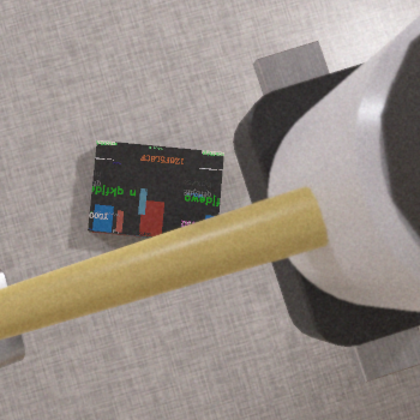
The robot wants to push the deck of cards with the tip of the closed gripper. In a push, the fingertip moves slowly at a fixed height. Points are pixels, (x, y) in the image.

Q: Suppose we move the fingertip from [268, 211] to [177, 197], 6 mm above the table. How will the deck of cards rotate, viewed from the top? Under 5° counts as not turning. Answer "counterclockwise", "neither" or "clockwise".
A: neither

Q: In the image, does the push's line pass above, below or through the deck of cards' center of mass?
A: Through it

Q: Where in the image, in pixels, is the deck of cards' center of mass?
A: [155, 192]

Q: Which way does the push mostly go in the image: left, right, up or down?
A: left
